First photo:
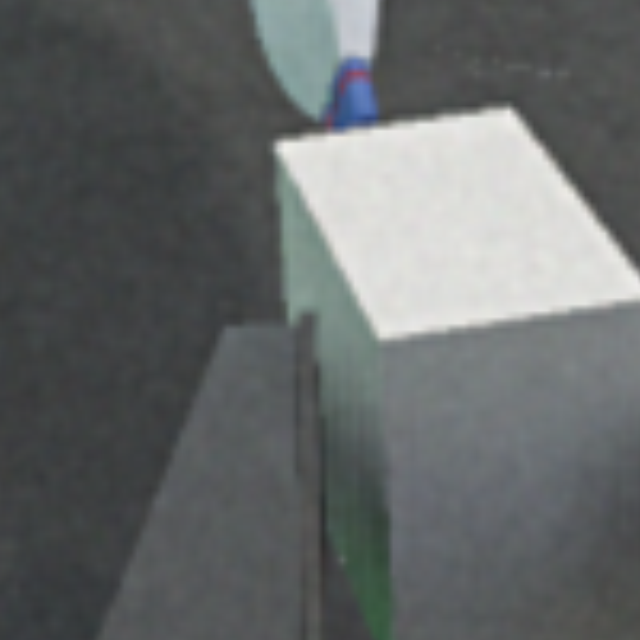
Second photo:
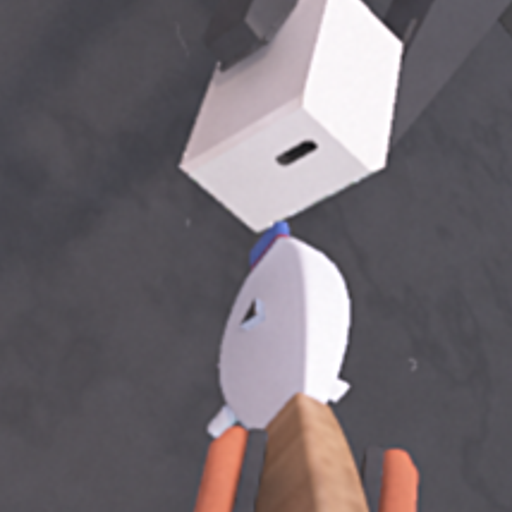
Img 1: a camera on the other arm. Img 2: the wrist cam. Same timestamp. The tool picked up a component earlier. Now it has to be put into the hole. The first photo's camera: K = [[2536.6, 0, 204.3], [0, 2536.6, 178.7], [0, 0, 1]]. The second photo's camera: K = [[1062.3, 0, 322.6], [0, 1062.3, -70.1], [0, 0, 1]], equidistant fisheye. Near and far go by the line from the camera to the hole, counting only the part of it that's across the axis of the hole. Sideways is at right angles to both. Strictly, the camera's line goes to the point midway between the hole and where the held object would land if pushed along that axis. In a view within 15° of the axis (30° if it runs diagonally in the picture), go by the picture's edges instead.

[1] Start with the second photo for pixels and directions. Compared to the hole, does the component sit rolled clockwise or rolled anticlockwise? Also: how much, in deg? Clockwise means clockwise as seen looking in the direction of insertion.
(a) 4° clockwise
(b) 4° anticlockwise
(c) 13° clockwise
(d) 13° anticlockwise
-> d
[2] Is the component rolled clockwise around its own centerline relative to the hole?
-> no
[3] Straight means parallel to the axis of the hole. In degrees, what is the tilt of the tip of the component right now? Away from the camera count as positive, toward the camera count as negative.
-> +21°
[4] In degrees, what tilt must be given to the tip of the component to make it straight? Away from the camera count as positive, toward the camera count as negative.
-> -21°
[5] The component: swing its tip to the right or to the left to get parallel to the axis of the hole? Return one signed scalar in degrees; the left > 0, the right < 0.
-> -11
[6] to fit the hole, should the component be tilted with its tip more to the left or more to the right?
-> right
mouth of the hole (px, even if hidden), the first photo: x=412, y=217
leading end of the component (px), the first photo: x=357, y=146
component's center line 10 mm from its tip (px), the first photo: x=334, y=45
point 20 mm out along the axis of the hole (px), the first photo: x=340, y=100
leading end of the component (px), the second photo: x=268, y=240
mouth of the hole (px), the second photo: x=296, y=153
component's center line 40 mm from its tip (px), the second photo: x=300, y=459
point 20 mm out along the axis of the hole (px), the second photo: x=267, y=269
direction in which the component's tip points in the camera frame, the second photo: [-0.11, -0.21, 0.97]
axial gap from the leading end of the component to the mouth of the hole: 14.7 mm
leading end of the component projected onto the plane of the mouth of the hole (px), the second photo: x=289, y=157
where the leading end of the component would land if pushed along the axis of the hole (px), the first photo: x=412, y=236
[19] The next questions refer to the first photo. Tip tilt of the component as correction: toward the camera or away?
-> As correction, the tip should be tilted 20° toward the camera.
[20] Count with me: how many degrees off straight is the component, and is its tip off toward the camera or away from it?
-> 20 degrees, away from the camera.
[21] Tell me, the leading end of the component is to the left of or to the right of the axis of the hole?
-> left
